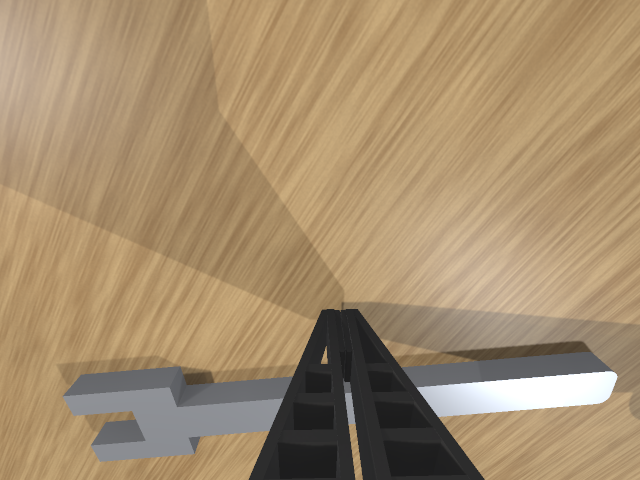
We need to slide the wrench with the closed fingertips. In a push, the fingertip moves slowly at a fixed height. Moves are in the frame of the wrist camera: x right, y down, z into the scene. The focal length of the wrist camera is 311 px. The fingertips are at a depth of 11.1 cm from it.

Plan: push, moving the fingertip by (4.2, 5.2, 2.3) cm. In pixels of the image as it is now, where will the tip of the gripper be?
(432, 428)

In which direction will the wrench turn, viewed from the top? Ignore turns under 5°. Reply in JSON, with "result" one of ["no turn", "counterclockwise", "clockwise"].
{"result": "clockwise"}
